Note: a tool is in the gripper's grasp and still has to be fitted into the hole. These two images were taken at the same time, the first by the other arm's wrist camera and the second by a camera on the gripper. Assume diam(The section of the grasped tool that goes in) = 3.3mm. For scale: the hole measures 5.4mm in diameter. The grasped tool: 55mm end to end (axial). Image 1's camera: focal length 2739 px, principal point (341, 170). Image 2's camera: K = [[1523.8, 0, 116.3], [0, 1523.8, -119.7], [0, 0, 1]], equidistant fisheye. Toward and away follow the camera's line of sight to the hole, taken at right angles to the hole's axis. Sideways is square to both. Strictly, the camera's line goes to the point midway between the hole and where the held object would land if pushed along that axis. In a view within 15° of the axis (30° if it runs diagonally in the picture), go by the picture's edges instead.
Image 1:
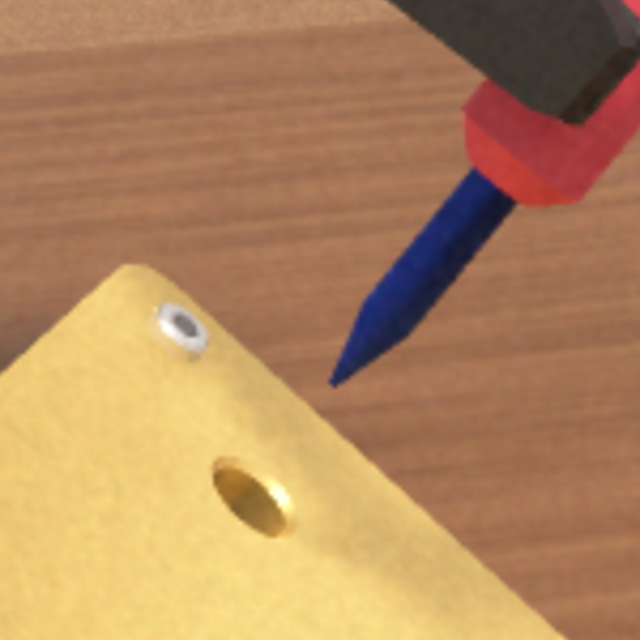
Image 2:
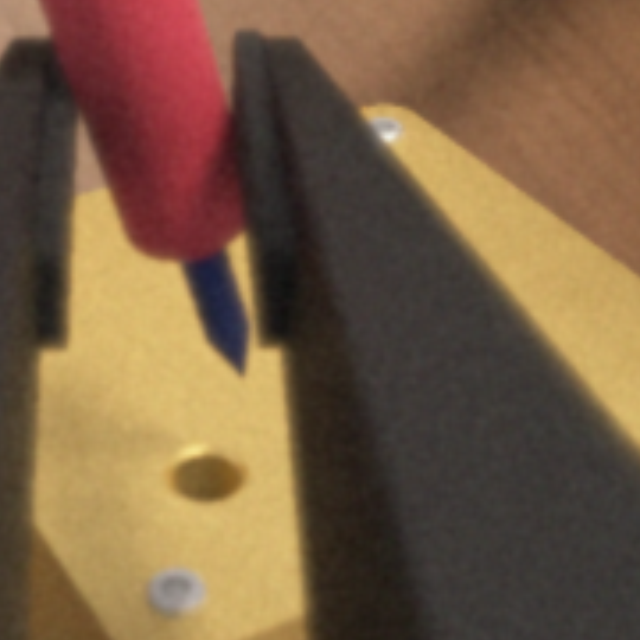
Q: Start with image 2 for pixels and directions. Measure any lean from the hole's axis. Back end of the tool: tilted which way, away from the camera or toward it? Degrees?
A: Toward the camera, 11.5°
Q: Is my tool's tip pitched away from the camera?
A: Yes.
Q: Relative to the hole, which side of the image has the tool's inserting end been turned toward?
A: Right
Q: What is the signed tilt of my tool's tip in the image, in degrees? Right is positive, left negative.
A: 12.6°
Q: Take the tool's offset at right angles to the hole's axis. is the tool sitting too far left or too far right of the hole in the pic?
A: too far right
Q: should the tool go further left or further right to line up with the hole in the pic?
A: further left
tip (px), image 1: (331, 385)
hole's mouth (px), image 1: (254, 496)
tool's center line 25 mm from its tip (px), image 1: (609, 45)
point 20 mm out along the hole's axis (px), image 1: (467, 270)
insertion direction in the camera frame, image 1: [-0.61, 0.69, 0.39]
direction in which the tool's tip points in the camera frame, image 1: [-0.63, 0.77, 0.11]
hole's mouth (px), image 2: (206, 473)
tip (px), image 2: (242, 374)
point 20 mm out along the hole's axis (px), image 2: (209, 260)
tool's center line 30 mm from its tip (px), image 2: (138, 59)
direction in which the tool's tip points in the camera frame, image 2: [0.25, 0.82, 0.52]
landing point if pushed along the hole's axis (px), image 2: (239, 473)
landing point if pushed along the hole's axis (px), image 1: (227, 496)
